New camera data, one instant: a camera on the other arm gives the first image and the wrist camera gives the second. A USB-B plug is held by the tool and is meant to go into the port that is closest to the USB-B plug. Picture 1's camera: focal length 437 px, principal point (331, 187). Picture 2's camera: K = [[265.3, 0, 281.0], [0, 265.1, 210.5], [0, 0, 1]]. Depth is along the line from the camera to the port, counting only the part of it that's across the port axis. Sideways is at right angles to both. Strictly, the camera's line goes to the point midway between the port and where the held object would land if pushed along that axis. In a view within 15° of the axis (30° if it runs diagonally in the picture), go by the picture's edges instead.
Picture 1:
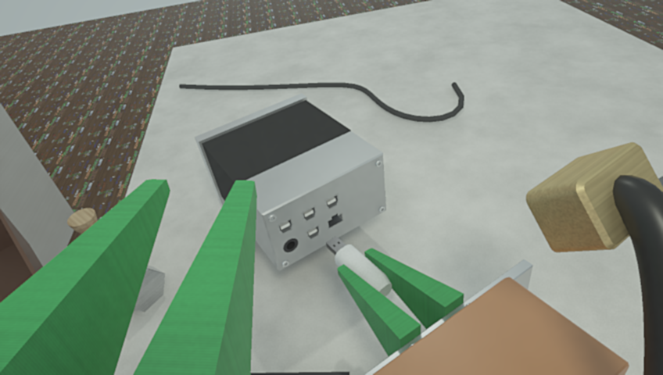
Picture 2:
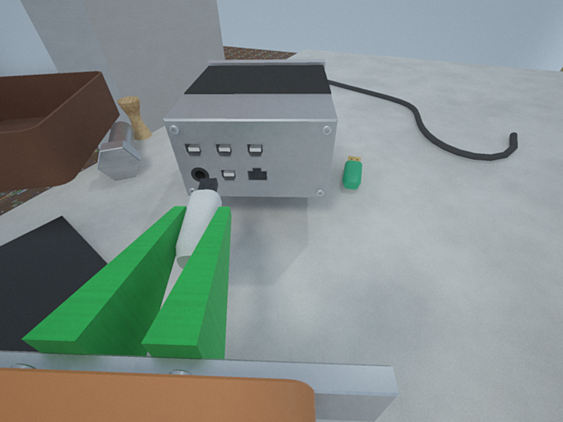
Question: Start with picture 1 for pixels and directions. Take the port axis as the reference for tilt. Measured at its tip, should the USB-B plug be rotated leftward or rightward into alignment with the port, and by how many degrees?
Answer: Rightward, 2.8°
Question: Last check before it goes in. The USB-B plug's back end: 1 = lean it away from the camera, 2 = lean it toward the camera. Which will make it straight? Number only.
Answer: 2
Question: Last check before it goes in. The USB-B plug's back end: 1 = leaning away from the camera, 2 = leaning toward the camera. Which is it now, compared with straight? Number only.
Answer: 1
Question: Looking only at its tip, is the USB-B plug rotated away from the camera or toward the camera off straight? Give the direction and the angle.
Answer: Toward the camera, 4.8°
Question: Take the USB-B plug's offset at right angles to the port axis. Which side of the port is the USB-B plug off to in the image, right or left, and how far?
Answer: Left, 3 mm
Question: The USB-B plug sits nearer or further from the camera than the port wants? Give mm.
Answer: Further, 2 mm.
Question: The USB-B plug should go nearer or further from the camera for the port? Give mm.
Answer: Nearer, 2 mm.
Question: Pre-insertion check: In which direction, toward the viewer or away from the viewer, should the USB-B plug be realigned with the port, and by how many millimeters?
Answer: Toward the viewer, 2 mm
